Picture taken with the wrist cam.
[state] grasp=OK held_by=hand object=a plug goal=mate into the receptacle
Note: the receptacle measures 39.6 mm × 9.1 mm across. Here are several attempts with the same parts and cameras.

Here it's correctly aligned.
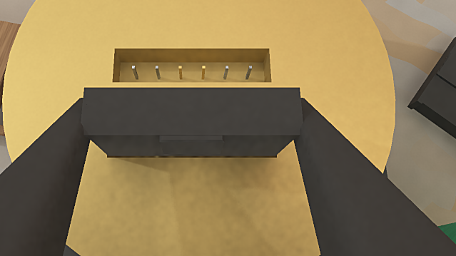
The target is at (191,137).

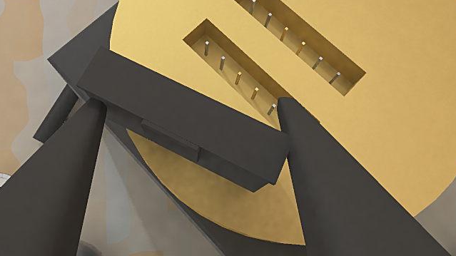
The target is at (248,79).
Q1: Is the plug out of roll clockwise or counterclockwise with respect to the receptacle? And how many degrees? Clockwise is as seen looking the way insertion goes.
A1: 19 deg counterclockwise
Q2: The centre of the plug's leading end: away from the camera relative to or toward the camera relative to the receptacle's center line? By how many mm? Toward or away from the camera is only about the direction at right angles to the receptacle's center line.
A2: 19 mm toward
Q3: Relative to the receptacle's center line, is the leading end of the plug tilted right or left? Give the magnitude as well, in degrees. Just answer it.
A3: 0 deg
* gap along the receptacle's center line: 2 mm

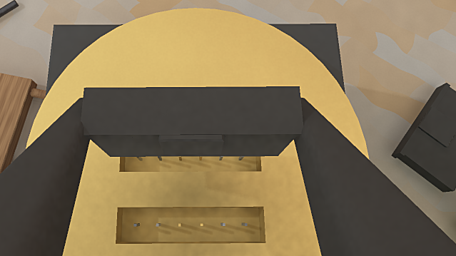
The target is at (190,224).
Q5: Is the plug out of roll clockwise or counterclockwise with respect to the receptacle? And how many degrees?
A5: 0 deg
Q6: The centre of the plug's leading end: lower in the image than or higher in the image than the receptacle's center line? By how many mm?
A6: 19 mm higher
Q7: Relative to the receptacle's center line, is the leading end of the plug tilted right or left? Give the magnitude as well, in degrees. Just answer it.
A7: 1 deg right
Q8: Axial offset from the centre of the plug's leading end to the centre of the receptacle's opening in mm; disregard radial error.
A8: Hard to tell when looking along the axis: about 11 to 25 mm. A side view would settle it.

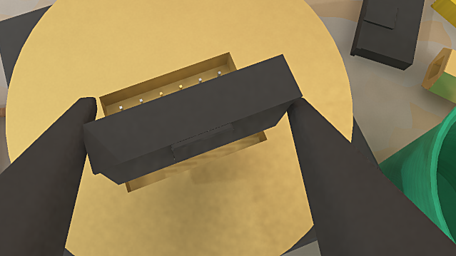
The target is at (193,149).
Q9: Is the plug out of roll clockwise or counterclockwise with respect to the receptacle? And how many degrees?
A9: 0 deg
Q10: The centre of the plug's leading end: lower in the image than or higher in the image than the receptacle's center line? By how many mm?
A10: 0 mm
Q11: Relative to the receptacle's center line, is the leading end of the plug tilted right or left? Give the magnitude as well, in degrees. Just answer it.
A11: 0 deg
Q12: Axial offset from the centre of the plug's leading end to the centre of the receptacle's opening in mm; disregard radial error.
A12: Hard to tell when looking along the axis: about 5 to 19 mm. A side view would settle it.

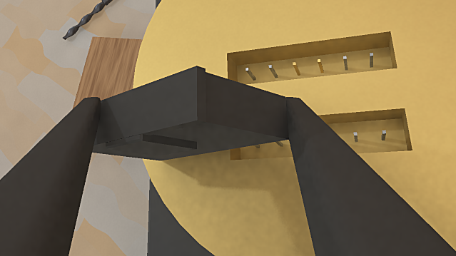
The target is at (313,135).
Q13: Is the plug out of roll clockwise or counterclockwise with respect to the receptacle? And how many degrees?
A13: 0 deg
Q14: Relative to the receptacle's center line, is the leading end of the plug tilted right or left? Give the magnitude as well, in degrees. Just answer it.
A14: 27 deg right
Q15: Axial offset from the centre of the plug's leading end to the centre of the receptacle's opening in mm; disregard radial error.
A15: Hard to tell when looking along the axis: about 0 to 11 mm. A side view would settle it.

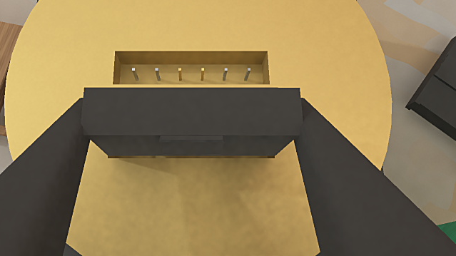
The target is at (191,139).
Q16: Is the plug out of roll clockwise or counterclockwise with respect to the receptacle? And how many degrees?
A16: 0 deg
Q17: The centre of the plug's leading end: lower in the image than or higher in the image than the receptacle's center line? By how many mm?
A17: 0 mm
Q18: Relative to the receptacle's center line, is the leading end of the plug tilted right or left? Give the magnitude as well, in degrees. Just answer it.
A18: 0 deg
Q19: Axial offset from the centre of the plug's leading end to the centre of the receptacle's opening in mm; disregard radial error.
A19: Hard to tell when looking along the axis: about 0 to 4 mm. A side view would settle it.

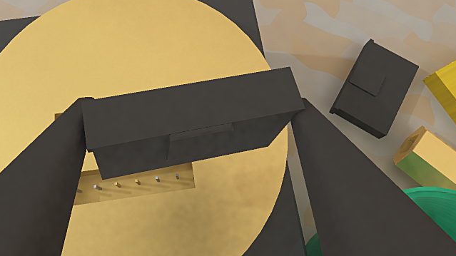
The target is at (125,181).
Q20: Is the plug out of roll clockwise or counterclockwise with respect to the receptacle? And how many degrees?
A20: 5 deg counterclockwise
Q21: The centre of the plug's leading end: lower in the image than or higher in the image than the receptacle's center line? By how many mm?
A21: 5 mm higher
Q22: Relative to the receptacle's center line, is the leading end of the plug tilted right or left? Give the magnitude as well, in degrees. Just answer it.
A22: 6 deg left
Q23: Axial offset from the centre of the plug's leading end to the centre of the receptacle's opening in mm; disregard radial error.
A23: Hard to tell when looking along the axis: about 17 to 32 mm. A side view would settle it.

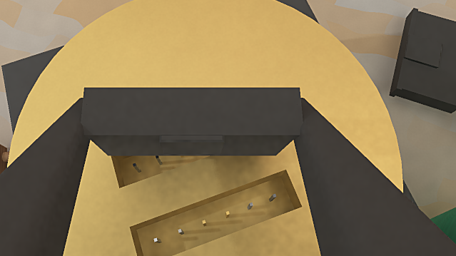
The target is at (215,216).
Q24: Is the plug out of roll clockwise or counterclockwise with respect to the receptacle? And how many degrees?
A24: 19 deg clockwise
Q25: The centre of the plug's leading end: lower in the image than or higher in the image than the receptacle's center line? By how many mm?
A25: 17 mm higher
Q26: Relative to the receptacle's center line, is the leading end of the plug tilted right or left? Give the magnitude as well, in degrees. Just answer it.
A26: 3 deg left
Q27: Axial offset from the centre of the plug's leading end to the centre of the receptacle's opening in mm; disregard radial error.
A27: Hard to tell when looking along the axis: about 0 to 10 mm. A side view would settle it.
